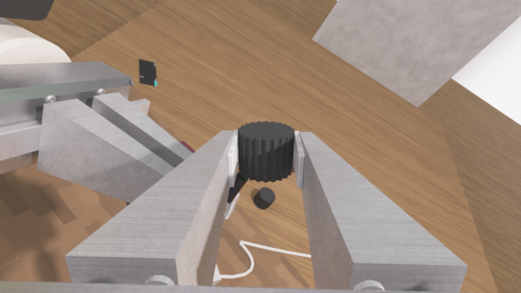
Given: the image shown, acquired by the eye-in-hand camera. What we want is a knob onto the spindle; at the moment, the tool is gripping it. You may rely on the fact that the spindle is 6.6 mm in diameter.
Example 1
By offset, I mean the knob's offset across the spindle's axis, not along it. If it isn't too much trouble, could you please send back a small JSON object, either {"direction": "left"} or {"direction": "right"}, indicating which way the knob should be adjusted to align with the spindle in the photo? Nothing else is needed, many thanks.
{"direction": "left"}

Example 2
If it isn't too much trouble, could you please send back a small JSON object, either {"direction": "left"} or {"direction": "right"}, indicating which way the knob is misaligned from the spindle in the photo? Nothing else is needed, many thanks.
{"direction": "right"}

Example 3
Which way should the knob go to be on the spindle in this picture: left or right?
left

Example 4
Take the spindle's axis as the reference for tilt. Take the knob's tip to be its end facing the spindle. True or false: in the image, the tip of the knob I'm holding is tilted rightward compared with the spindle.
True
